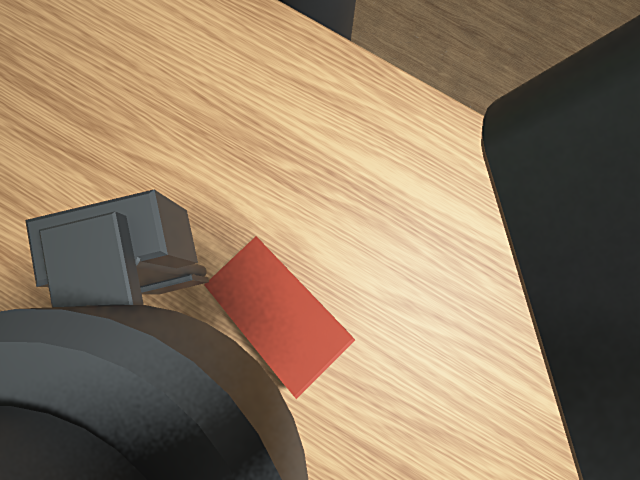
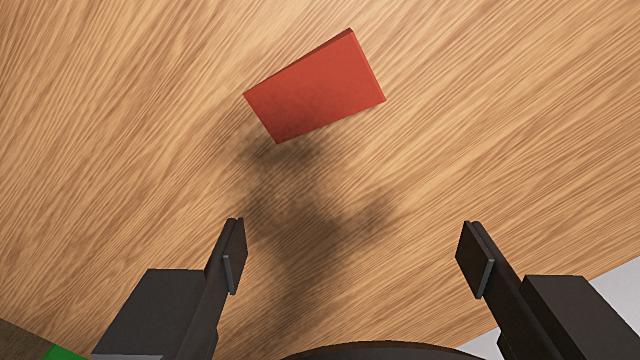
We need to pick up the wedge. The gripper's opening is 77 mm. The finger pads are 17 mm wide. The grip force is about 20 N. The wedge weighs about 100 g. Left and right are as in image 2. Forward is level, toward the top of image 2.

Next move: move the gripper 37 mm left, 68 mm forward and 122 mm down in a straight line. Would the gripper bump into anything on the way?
No.
